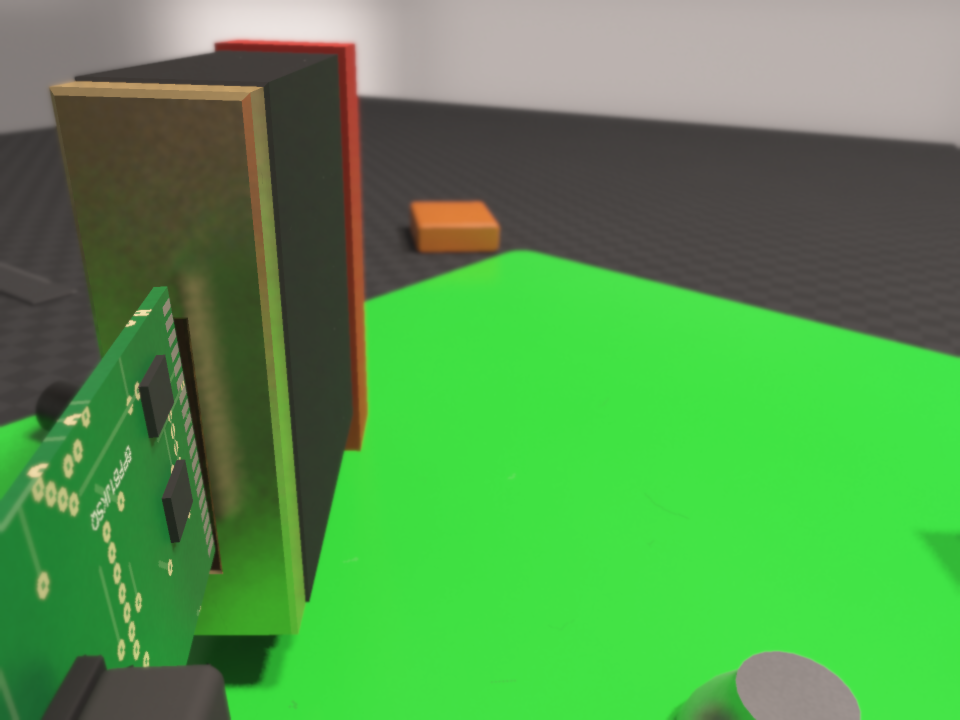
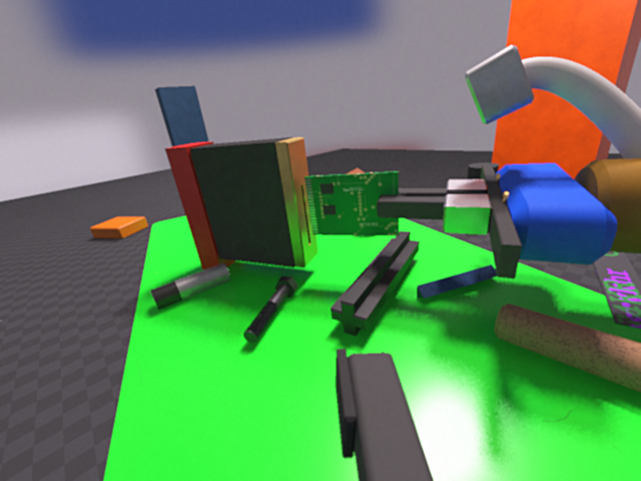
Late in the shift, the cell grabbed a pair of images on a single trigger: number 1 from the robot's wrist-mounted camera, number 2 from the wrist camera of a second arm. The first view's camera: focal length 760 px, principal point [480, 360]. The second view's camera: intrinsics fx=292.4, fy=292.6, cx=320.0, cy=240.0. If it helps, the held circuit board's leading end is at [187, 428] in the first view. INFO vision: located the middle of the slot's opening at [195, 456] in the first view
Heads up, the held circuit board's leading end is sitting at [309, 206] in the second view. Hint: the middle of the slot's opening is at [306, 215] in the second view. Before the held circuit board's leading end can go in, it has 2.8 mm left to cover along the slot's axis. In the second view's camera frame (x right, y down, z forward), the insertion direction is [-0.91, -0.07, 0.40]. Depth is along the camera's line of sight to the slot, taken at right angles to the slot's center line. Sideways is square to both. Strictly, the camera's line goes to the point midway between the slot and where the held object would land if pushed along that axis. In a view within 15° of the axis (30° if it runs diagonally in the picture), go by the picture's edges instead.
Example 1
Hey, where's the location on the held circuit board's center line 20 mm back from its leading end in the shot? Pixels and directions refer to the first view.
[152, 518]

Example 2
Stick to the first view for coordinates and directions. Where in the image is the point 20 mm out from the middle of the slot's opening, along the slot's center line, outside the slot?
[143, 547]

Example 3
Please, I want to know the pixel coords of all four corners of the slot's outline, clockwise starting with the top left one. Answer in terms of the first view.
[165, 319], [185, 320], [220, 572], [203, 572]

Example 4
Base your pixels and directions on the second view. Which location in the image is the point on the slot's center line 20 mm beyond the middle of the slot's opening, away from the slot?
[334, 216]

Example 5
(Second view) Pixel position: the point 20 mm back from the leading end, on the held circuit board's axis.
[338, 206]

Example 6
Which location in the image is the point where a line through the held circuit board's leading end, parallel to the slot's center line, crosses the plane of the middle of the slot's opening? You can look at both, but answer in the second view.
[305, 206]

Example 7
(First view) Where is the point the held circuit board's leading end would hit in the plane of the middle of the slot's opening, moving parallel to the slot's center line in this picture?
[193, 418]

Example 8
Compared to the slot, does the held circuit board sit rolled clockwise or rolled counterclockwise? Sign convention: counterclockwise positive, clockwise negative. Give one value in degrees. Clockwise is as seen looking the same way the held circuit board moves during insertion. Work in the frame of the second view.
2

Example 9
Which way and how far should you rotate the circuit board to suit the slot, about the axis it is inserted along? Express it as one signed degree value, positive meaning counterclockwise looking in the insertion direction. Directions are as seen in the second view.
-2°

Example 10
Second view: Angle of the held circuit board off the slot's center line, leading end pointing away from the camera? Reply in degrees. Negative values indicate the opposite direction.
-6

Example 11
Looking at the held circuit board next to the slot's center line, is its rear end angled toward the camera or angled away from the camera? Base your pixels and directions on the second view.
away

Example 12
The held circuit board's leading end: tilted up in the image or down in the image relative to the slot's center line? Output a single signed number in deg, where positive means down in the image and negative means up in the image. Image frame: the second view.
2

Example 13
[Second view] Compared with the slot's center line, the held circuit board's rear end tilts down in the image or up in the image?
up

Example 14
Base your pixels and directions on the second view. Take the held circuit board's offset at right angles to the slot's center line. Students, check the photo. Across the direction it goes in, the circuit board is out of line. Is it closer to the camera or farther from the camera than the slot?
Closer

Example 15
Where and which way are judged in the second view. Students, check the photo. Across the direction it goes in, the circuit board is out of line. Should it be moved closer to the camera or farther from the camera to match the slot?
Farther

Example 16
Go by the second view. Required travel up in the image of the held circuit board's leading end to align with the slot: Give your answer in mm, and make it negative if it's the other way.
-6

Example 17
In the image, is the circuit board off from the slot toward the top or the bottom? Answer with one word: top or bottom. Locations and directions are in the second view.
top

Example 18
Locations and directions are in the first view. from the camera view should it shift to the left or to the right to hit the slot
to the right
